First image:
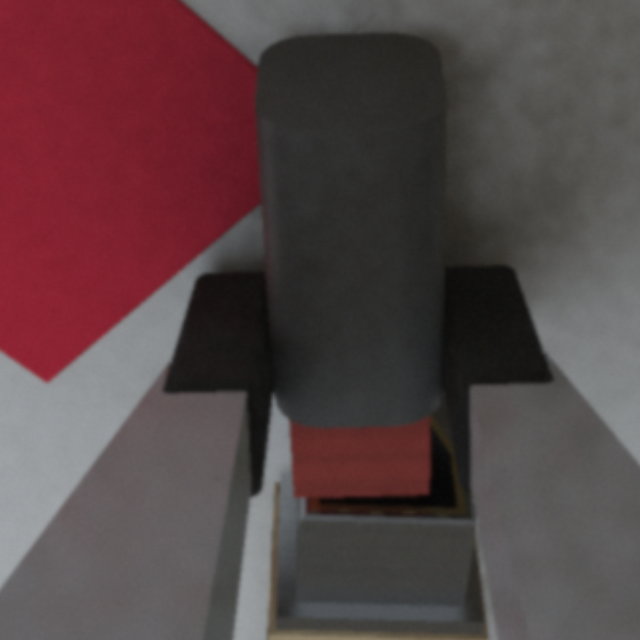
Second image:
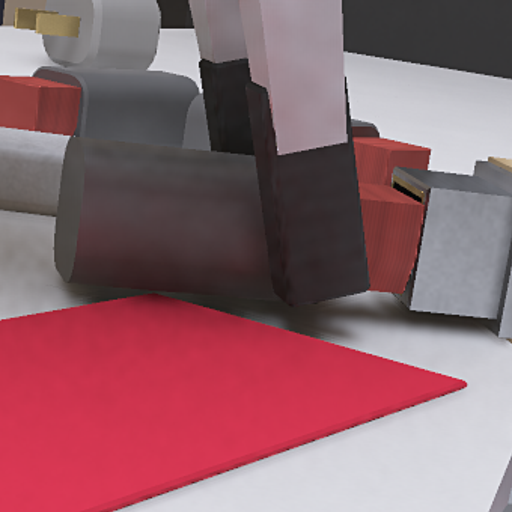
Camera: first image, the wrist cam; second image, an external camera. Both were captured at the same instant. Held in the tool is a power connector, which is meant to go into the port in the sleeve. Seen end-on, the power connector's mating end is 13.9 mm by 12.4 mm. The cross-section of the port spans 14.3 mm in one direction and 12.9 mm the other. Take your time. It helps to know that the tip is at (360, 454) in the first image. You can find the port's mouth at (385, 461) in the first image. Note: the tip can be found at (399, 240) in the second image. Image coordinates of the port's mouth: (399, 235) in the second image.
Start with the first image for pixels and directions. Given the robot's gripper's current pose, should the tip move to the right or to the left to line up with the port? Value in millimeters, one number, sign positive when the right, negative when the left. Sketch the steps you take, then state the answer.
Tip at (360, 454), port at (385, 461)
Gap along the axis ≈ 0.7 mm
Pushed straight in, it lands at (359, 459)
Its miss has a component of 26.3 px to the left
Scale that way ≈ 9.39 px/mm
Offset = 26.3 / 9.39 = 2.8 mm
So: 2.8
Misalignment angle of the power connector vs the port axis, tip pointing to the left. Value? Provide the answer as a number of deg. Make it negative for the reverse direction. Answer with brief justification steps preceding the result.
Tip at (360, 454)
30 mm back along its center line: (354, 221)
If it were straight, that would be at (381, 221)
The difference has a component of 27.7 px to the left
At about 10.51 px/mm, that's 27.7 / 10.51 = 2.6 mm
Its tail end leans asin(2.6 / 30) = 5° that way, so its tip points to the right
So: -5
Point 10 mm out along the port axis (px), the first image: (393, 390)
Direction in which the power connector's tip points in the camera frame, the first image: [0.02, 0.86, 0.51]
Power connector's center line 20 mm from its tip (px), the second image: (258, 227)
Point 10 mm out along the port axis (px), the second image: (329, 227)
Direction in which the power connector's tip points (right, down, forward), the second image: [0.97, 0.07, 0.25]
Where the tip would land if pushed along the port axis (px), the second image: (405, 241)
